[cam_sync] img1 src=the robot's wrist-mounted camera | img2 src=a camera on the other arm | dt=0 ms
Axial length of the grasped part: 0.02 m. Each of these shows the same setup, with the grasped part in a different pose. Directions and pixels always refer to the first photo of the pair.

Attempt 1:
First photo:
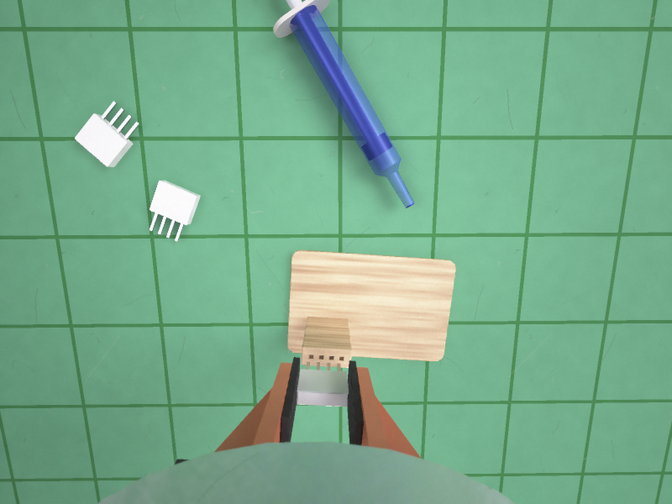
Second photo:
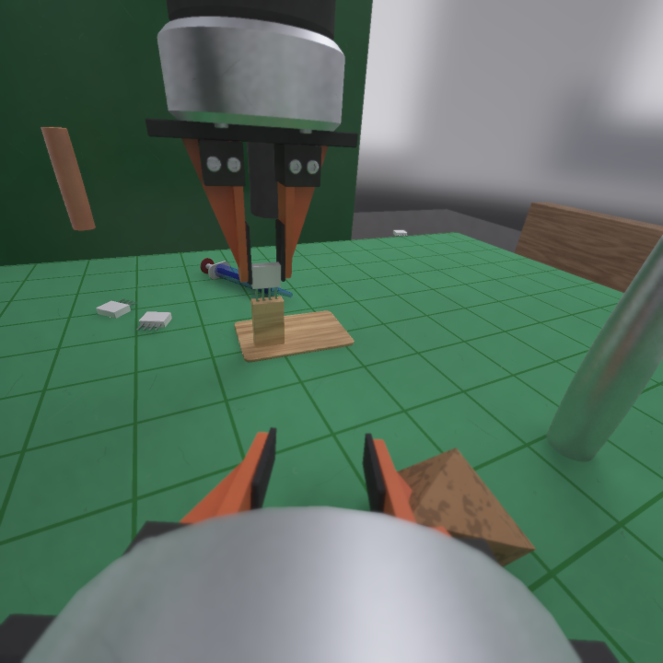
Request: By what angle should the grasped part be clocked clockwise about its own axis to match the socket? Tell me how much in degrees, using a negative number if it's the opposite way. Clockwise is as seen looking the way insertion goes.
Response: 0

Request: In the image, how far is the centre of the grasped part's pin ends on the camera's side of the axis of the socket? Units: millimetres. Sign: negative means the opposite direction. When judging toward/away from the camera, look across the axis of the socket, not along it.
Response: -2

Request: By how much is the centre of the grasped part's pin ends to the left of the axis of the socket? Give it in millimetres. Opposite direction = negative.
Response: +1

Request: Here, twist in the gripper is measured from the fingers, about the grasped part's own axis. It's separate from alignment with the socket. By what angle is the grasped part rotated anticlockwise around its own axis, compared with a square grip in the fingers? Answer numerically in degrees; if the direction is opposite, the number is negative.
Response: 0

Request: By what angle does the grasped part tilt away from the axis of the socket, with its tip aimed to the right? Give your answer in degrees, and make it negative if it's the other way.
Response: 0

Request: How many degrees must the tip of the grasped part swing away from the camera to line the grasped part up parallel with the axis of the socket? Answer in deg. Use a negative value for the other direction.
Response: 0
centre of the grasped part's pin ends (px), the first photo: [323, 363]
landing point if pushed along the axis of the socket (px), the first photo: [323, 362]
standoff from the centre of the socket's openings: 1 mm

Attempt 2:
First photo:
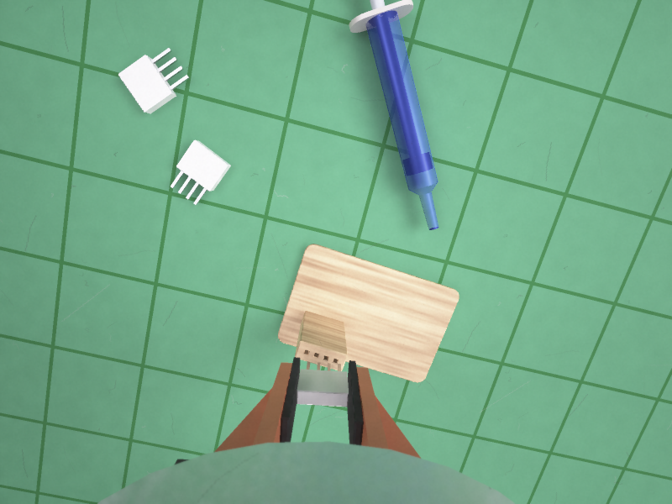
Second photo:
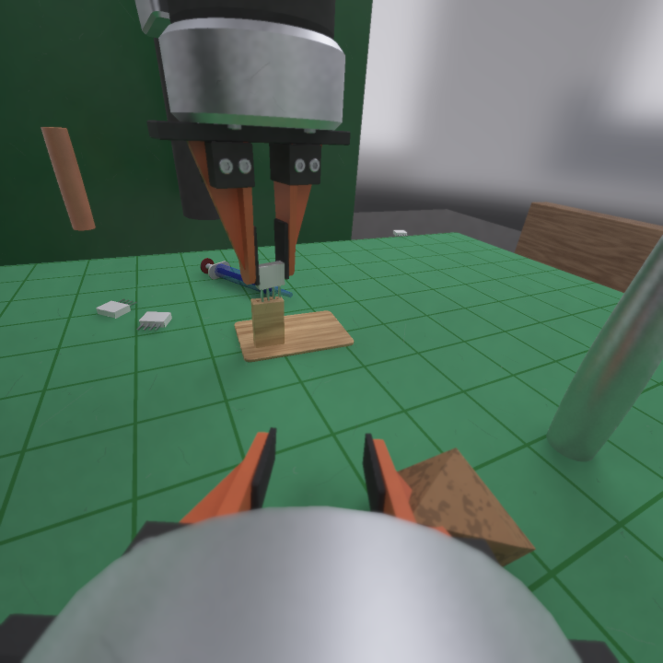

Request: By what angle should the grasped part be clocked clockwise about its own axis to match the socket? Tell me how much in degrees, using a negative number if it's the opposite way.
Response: +14

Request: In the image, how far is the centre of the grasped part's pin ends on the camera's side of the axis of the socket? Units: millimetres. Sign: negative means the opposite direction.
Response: -2

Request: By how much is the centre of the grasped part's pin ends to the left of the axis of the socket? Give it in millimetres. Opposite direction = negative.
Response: -1

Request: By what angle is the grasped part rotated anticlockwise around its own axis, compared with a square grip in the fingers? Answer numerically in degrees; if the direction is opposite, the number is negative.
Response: 0

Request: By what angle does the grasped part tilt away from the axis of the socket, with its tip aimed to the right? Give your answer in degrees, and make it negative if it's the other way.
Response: +1

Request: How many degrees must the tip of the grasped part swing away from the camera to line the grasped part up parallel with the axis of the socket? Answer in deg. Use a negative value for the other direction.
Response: -1
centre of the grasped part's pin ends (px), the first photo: [323, 364]
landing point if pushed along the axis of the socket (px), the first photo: [323, 363]
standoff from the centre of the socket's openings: 1 mm

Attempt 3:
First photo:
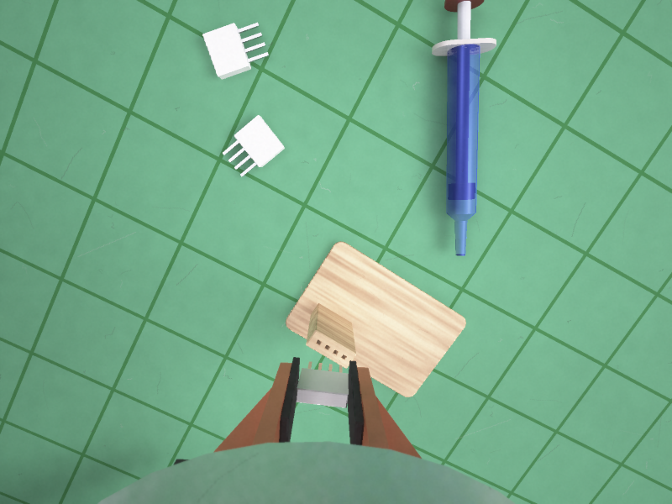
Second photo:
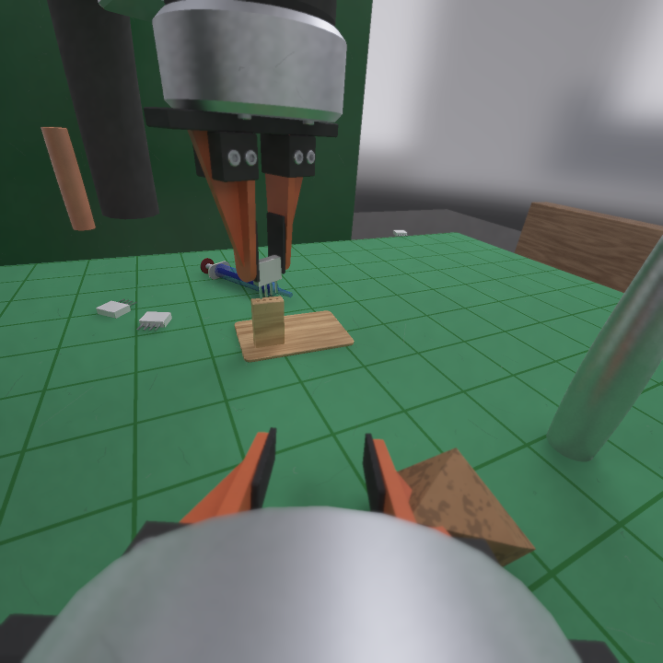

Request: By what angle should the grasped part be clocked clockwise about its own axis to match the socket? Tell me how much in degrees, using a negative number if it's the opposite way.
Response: +26

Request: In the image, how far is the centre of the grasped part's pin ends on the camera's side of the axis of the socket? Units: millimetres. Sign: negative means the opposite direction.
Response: -3

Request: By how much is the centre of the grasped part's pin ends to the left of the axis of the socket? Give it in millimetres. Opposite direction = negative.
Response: +2

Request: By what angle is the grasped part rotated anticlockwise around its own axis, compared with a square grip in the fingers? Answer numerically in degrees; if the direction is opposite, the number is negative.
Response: -2

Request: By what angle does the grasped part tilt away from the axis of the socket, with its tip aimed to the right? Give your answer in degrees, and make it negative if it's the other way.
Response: +2

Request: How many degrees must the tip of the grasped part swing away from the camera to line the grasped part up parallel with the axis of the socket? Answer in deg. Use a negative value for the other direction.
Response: -1
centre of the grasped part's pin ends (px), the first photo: [325, 364]
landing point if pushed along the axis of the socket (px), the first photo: [325, 358]
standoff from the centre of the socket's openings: 4 mm

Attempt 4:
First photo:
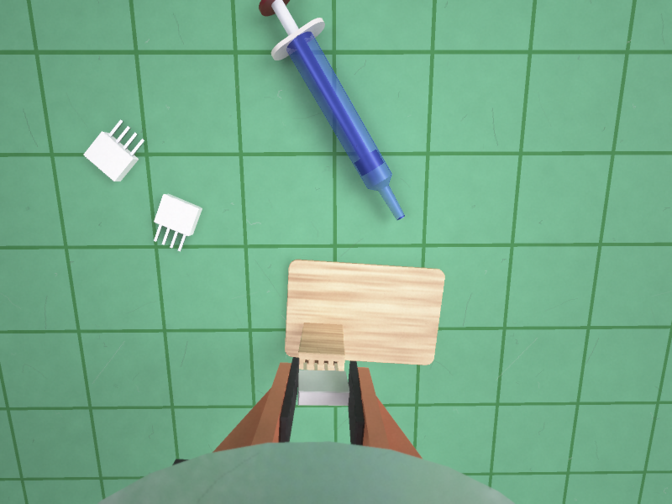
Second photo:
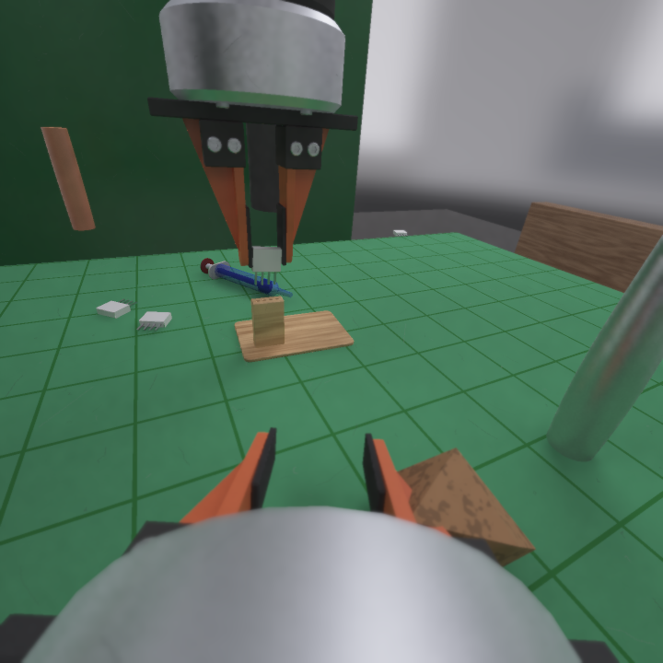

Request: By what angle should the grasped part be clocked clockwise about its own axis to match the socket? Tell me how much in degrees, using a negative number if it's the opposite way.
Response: 0

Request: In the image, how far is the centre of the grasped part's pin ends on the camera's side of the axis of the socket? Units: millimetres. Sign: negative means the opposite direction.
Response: +4

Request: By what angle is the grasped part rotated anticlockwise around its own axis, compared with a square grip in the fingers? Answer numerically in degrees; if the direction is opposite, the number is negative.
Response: 0

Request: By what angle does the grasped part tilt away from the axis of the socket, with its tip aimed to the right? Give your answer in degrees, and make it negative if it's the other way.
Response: -5
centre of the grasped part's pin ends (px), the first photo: [320, 364]
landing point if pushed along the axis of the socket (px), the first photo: [321, 353]
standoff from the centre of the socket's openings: 8 mm
